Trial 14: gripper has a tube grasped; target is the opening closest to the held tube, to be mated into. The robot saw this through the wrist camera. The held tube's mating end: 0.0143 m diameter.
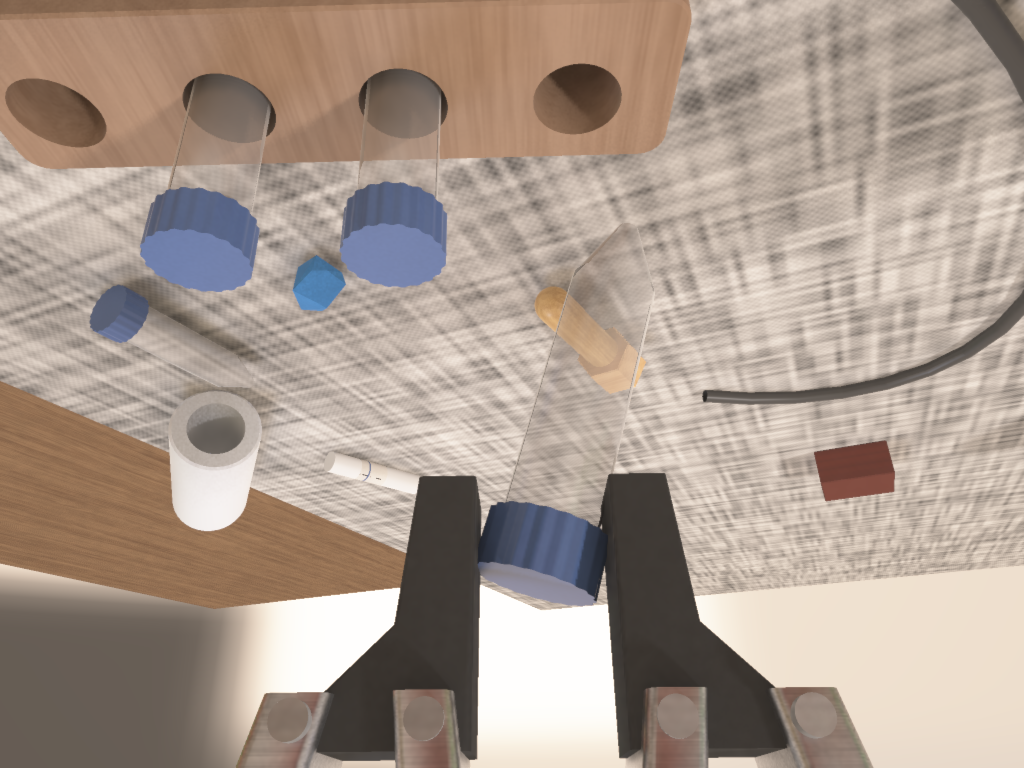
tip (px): [628, 229]
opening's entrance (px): [577, 100]
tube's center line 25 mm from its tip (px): [596, 348]
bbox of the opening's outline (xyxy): [533, 63, 621, 134]
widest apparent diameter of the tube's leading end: 20 px
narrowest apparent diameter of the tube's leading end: 13 px
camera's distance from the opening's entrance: 15.0 cm
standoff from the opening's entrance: 2.90 cm
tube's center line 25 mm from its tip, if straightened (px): [642, 353]
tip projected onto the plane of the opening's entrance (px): [614, 110]

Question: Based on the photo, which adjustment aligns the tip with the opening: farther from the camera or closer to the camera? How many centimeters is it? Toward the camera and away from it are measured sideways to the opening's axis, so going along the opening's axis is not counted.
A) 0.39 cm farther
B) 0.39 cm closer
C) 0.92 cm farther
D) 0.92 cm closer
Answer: B

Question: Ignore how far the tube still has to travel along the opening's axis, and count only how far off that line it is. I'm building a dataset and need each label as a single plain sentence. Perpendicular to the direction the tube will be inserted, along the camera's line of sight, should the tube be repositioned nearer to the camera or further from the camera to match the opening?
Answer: It should be repositioned nearer to the camera.

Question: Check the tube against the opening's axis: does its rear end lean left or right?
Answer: left
